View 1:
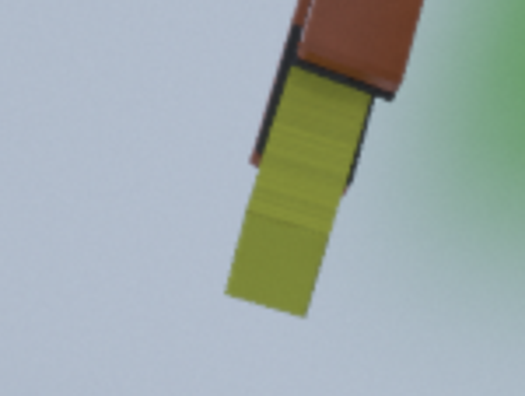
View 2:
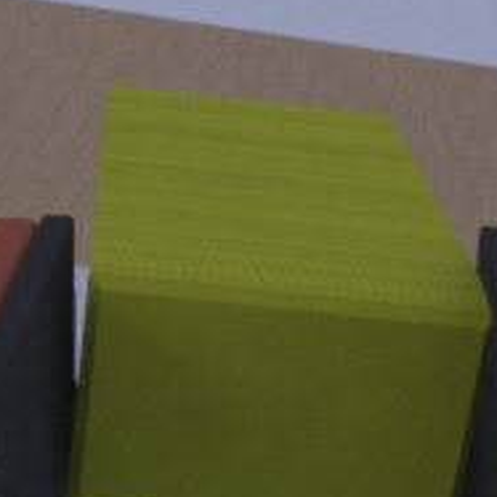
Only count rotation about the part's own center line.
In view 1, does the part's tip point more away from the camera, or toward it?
Toward
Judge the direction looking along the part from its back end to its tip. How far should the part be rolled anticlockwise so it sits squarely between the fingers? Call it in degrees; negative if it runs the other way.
6
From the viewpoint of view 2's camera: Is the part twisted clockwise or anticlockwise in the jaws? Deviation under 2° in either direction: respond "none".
Clockwise
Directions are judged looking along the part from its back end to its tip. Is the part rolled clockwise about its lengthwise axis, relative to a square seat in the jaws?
Yes
